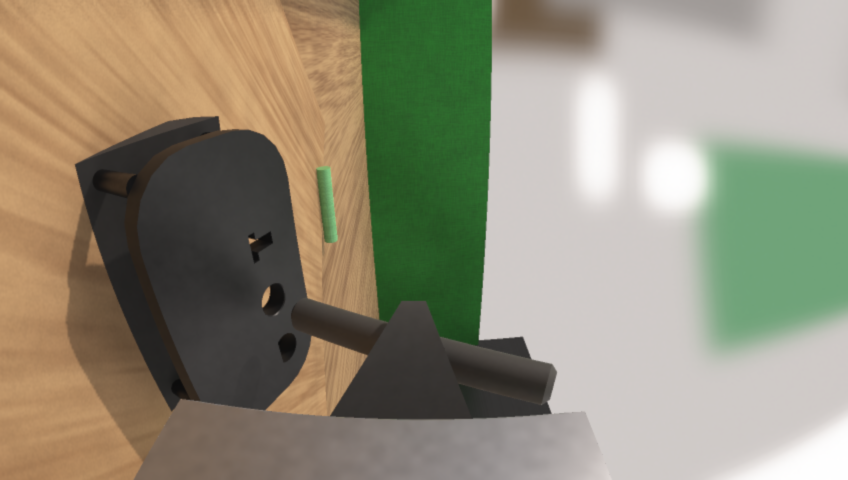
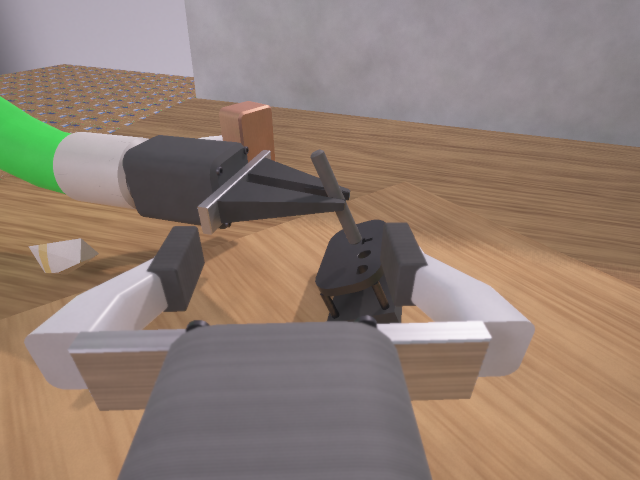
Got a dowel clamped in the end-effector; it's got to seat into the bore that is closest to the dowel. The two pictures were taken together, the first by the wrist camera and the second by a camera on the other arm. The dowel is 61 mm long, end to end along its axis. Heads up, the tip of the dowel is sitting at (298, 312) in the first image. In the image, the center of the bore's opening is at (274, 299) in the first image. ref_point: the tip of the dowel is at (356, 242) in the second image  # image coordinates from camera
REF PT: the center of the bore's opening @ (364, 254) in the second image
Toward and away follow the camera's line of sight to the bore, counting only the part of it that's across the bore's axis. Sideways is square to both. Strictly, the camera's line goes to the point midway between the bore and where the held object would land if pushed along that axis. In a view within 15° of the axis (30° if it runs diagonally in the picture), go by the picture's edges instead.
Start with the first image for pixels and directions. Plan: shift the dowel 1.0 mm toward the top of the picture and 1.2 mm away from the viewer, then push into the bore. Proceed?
Yes. It's already straight, so go ahead.
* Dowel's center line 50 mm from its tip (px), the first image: (500, 373)
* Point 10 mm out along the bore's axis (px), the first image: (303, 310)
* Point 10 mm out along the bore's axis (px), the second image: (358, 241)
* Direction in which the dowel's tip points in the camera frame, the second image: [0.40, 0.81, 0.42]
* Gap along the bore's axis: 9.6 mm
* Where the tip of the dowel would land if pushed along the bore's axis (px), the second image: (361, 254)
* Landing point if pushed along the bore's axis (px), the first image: (270, 302)
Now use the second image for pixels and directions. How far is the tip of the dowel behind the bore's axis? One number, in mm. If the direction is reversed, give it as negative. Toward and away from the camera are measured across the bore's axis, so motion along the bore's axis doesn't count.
0.6
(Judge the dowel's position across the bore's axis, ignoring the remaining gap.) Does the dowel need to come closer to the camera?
Yes.
